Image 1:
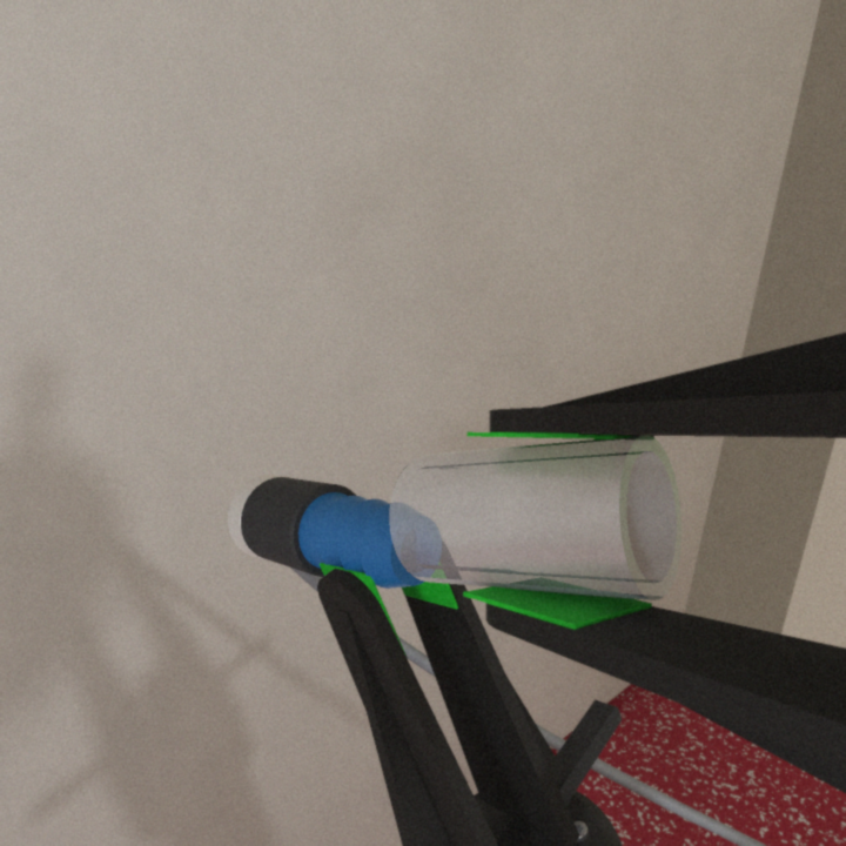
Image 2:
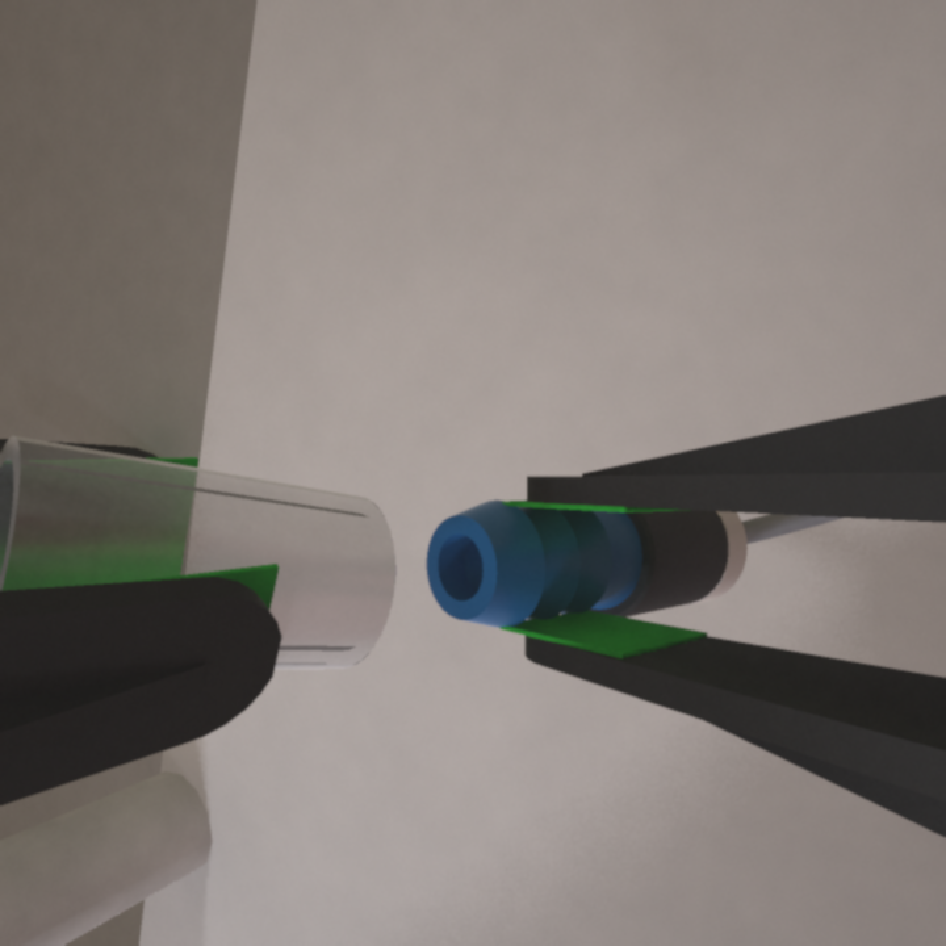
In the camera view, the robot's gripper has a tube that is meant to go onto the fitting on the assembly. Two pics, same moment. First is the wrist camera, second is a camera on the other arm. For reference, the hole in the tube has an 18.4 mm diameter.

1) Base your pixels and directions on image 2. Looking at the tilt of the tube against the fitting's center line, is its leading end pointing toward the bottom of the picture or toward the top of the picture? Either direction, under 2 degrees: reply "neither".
Down
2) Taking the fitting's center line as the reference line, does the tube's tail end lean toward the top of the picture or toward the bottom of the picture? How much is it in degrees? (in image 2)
Up, 9 degrees
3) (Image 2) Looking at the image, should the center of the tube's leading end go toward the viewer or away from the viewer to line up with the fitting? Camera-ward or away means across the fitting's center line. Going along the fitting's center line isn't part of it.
Toward
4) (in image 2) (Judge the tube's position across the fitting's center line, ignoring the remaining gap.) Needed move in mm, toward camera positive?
11 mm
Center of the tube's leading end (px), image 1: (431, 516)
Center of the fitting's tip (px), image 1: (417, 550)
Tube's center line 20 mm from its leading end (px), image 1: (526, 516)
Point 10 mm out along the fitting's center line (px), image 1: (452, 558)
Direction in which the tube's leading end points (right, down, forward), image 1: [-0.76, 0.10, 0.64]
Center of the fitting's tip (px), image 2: (459, 567)
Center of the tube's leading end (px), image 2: (347, 580)
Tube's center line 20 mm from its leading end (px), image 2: (199, 568)
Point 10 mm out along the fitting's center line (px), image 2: (400, 573)
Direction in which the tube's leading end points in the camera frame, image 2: [0.75, 0.17, 0.65]
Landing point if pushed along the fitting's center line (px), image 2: (410, 573)
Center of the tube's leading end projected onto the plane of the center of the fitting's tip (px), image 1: (393, 510)
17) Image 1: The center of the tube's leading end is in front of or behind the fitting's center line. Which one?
In front
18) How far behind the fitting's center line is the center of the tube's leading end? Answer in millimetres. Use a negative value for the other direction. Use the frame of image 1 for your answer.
-8
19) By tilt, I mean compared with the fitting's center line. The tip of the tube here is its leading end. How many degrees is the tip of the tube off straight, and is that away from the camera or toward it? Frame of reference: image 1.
5°, toward the camera
